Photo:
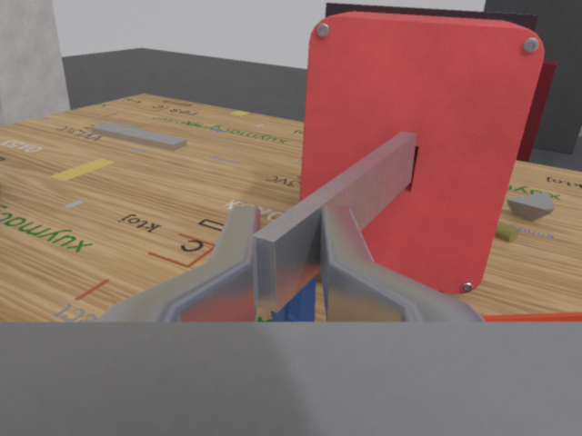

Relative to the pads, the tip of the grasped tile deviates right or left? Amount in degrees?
31.8° right

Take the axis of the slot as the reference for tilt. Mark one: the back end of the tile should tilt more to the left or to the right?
right

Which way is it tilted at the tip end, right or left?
right

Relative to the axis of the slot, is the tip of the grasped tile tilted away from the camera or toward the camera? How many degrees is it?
1.3° toward

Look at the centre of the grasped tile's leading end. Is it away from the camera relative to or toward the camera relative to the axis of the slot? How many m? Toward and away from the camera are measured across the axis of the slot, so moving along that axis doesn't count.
0.0066 m toward

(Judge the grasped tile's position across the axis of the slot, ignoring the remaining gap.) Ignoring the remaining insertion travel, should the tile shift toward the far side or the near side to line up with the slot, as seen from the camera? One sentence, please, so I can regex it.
It should shift toward the far side.

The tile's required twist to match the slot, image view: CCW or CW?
CW

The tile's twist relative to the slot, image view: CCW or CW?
CCW

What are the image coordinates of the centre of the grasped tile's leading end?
(406, 156)

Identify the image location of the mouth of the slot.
(406, 169)

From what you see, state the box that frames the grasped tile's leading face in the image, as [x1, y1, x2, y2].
[396, 131, 416, 181]

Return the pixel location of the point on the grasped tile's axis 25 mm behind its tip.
(383, 176)

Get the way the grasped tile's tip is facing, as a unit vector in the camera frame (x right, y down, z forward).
[0.53, -0.38, 0.76]

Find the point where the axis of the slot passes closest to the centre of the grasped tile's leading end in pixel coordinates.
(406, 172)

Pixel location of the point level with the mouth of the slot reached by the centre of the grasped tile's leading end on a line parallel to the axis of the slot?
(407, 153)
